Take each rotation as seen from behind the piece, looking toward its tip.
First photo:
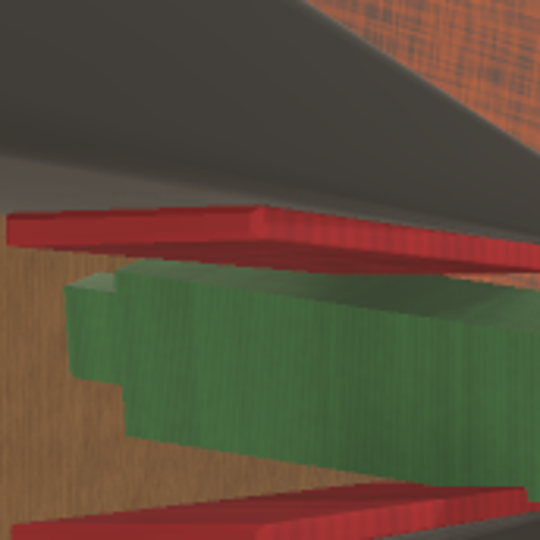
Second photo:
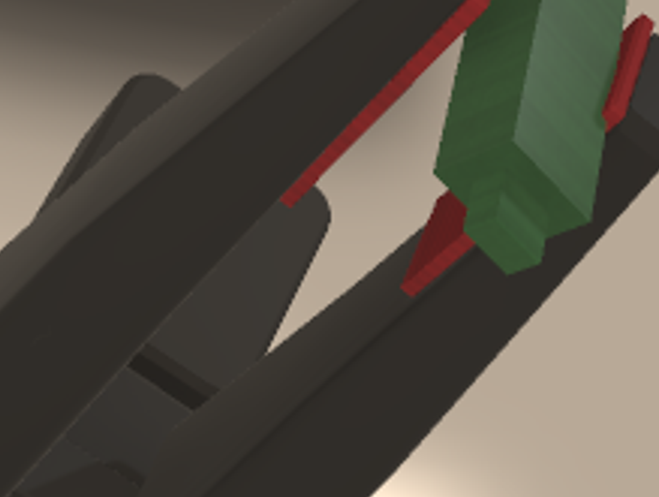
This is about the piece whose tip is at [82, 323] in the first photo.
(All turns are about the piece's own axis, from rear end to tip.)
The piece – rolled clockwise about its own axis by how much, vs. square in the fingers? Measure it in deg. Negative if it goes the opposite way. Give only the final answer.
-18

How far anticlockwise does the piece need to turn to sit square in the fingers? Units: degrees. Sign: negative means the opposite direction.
-18

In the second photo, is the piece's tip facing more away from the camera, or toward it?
Toward
